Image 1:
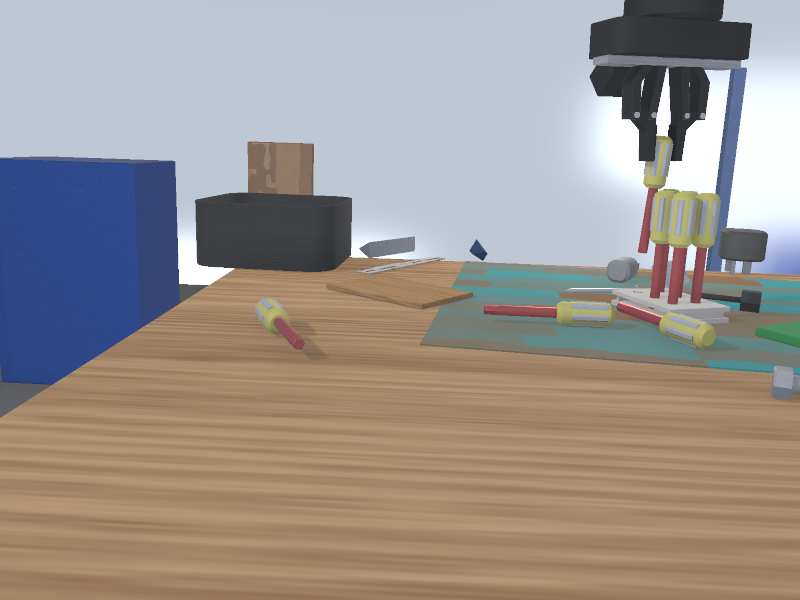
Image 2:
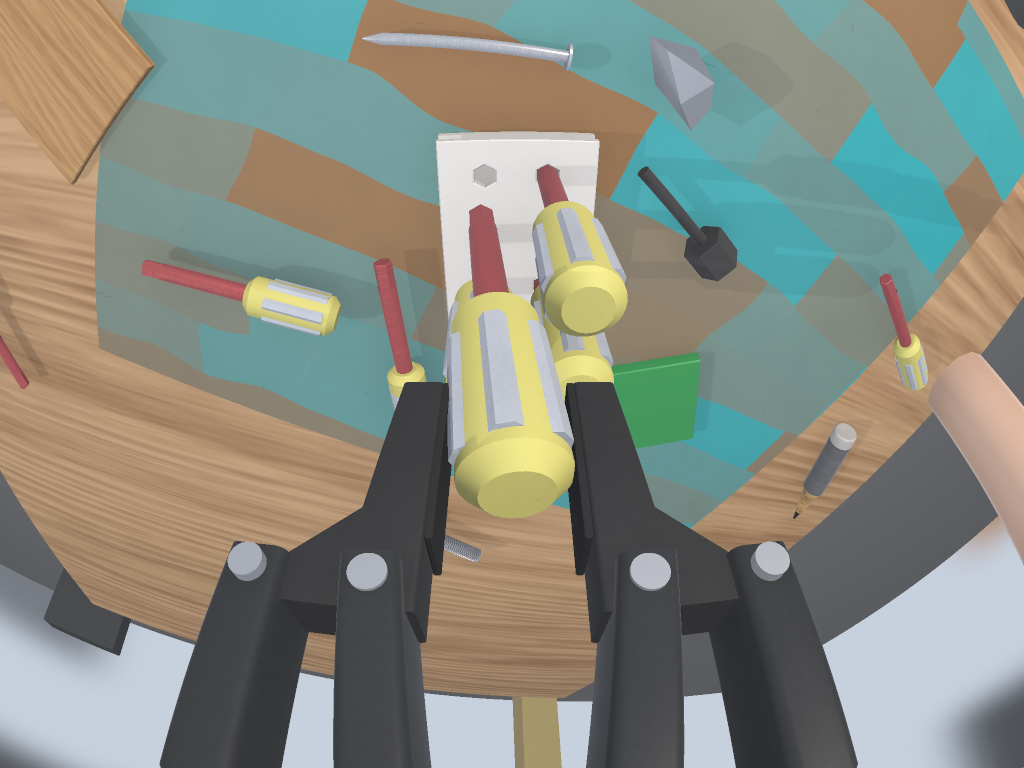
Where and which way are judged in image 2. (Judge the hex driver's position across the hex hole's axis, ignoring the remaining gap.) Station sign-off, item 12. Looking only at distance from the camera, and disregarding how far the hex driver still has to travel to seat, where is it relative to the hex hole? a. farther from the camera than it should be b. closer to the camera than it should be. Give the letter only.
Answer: a

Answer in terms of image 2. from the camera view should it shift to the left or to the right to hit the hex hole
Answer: to the right

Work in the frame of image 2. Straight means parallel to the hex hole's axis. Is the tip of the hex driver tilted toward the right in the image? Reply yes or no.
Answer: no

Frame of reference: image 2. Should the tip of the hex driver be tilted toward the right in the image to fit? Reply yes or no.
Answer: yes
